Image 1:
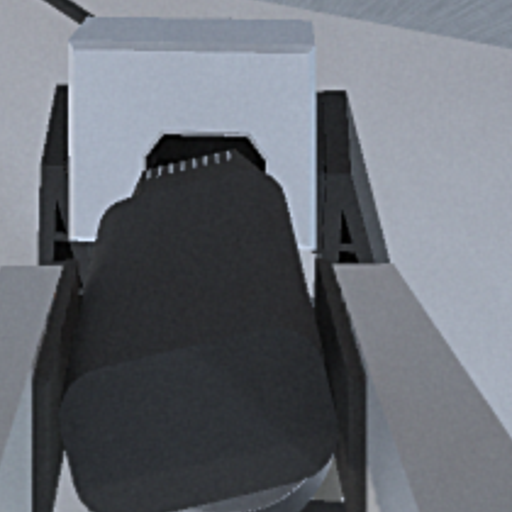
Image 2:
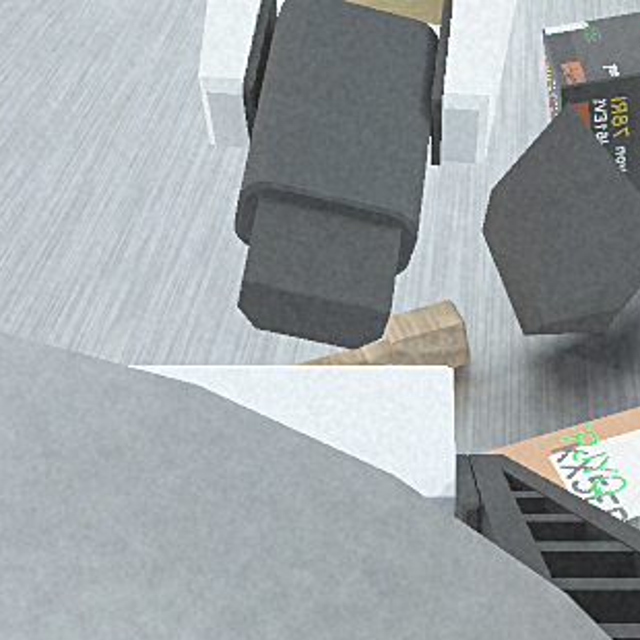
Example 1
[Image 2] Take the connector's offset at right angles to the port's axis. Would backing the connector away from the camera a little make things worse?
Yes
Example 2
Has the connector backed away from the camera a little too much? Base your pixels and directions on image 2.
Yes
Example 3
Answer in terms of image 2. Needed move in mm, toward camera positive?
3.7 mm
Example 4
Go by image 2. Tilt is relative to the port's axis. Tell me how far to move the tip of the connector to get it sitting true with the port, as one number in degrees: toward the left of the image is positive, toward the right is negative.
-5°
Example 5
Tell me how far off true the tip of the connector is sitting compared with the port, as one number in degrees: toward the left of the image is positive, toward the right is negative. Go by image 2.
5°
